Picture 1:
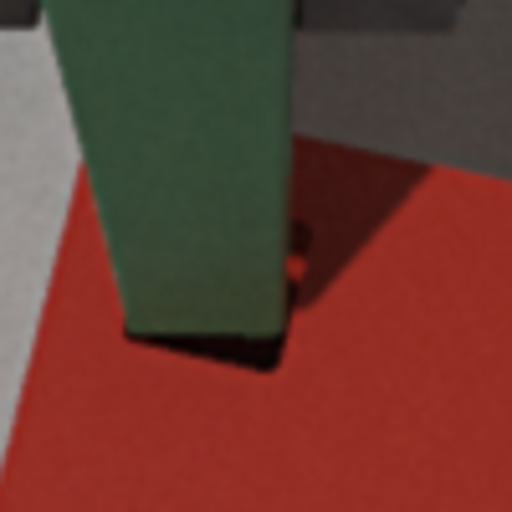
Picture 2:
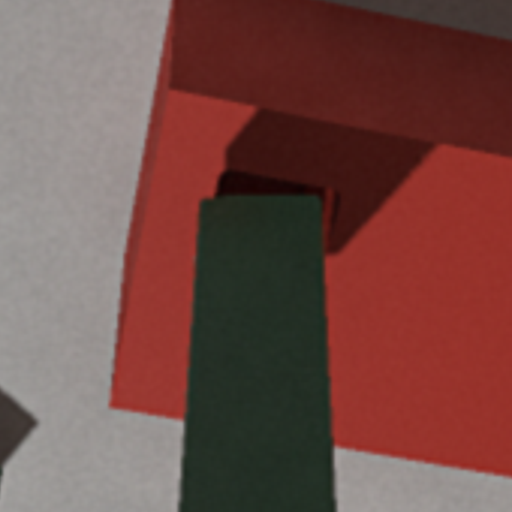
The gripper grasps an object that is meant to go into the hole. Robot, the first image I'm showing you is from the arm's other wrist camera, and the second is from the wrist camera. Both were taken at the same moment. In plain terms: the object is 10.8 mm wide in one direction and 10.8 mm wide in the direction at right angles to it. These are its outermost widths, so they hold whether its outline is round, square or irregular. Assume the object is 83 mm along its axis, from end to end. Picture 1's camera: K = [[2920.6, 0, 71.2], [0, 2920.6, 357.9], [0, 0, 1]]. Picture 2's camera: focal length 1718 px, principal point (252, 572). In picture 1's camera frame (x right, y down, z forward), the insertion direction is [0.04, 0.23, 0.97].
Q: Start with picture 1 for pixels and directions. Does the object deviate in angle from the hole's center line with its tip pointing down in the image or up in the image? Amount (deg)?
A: up, 4°
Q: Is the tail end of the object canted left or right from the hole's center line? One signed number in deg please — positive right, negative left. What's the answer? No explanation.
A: -2
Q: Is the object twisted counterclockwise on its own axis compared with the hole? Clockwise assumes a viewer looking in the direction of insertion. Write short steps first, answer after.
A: Across its tip, its midline runs from (126, 255) to (286, 255)
Matched to the hole, that would run from (129, 238) to (283, 273)
So it's rolled about 13° counterclockwise
Final answer: yes
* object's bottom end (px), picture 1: (206, 255)
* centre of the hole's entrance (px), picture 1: (217, 281)
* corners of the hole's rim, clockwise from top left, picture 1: (157, 187), (315, 223), (278, 377), (118, 340)
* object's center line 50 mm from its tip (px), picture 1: (185, 58)
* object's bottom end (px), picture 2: (260, 251)
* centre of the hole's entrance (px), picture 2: (268, 236)
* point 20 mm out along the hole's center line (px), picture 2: (274, 341)
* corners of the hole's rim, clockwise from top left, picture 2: (220, 167), (343, 191), (314, 302), (195, 280)
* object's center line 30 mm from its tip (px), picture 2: (259, 446)
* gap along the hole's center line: 4.4 mm
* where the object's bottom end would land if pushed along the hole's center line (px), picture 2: (259, 230)
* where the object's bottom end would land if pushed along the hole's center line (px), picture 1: (206, 272)
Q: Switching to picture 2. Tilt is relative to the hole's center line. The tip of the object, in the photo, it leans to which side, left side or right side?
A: right
